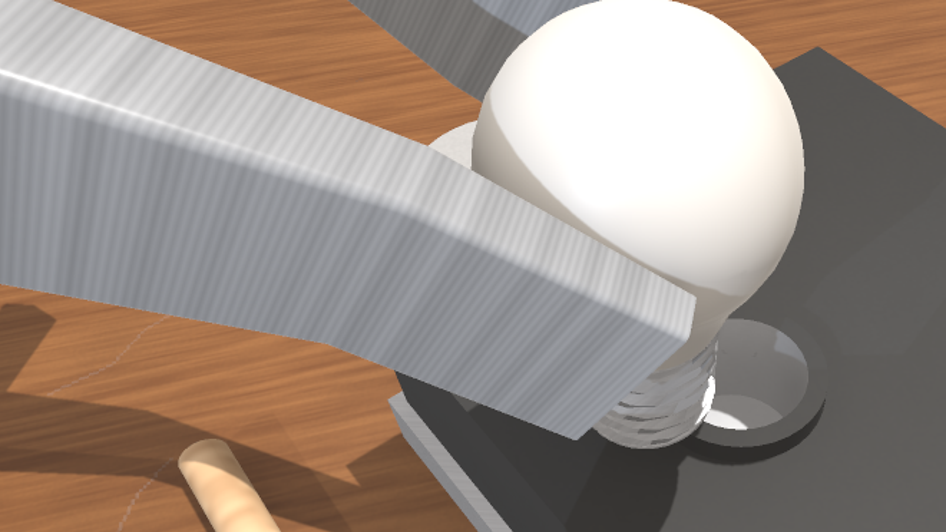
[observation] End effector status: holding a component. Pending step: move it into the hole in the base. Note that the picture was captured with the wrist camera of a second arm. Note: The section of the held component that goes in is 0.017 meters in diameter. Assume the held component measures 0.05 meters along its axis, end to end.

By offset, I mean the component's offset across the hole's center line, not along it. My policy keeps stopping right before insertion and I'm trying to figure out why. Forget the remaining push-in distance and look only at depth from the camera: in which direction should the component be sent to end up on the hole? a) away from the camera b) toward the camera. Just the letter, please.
a

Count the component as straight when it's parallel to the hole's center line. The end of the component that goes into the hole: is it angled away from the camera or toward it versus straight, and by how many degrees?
Away from the camera, 4°

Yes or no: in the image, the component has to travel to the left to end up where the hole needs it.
No
